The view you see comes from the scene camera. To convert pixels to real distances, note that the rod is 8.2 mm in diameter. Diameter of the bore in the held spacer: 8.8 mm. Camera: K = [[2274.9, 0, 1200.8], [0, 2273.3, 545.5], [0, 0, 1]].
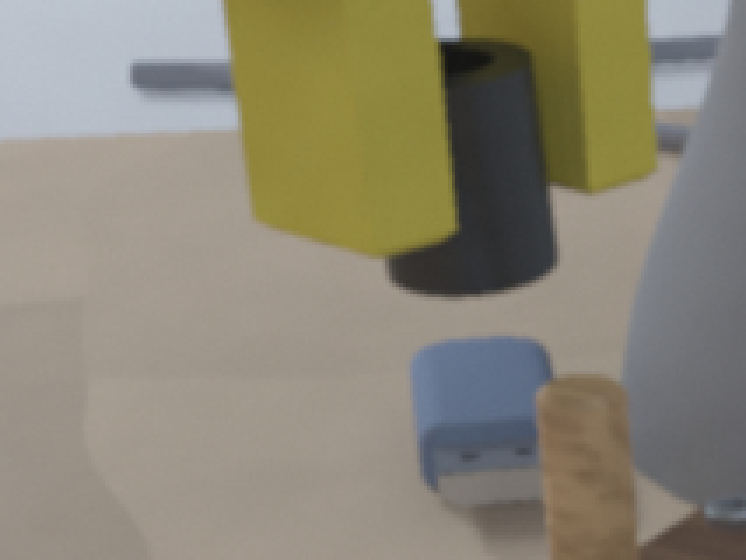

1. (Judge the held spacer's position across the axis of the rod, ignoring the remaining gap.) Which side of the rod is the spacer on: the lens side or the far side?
the far side
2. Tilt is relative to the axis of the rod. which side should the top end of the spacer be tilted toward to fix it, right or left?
right
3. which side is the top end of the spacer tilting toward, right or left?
left
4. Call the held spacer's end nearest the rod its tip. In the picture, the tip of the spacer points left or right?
right
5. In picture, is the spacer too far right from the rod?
No
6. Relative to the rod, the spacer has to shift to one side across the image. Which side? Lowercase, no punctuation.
right
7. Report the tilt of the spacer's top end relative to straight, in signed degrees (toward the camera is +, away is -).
+3°
